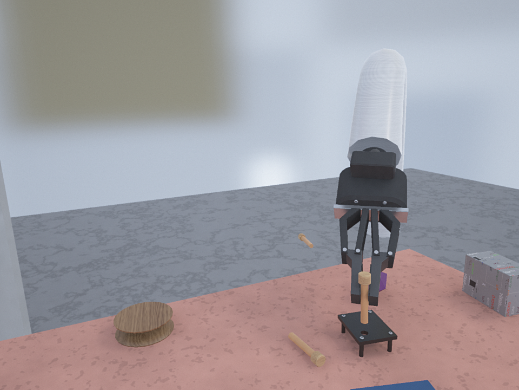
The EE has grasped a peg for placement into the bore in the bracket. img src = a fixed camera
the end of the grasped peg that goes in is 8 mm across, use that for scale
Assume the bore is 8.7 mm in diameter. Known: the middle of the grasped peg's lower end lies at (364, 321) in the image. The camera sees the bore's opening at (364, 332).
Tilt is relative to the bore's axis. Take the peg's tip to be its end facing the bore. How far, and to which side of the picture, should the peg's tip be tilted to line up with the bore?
1.8° to the left
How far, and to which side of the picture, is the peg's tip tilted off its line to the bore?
1.8° to the right
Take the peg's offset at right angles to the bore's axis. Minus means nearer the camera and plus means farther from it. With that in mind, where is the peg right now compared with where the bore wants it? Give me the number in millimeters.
-4.9 mm
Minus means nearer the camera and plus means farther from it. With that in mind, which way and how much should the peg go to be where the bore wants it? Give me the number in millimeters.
+4.9 mm
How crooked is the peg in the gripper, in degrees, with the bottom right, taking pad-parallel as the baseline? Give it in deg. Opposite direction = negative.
+1.8
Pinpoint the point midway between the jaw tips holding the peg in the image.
(364, 300)
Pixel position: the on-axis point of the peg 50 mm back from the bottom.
(364, 279)
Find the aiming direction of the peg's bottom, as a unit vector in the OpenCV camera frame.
[0.06, 0.97, 0.23]
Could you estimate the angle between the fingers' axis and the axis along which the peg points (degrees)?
53.6 deg
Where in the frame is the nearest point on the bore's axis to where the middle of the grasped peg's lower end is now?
(365, 319)
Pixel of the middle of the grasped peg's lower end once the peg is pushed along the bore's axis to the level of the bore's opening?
(363, 335)
